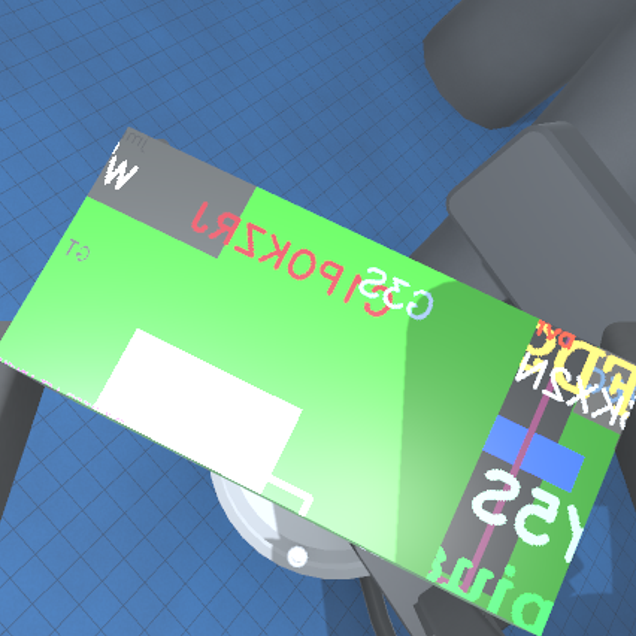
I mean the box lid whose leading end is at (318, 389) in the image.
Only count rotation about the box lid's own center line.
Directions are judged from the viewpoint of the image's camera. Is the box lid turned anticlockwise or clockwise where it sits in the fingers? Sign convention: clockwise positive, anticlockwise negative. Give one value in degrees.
26
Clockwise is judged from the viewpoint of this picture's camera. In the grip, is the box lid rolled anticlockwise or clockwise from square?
clockwise
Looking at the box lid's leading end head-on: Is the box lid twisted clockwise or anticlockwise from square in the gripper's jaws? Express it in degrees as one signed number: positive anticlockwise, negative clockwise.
26
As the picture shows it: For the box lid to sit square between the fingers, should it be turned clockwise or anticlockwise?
anticlockwise
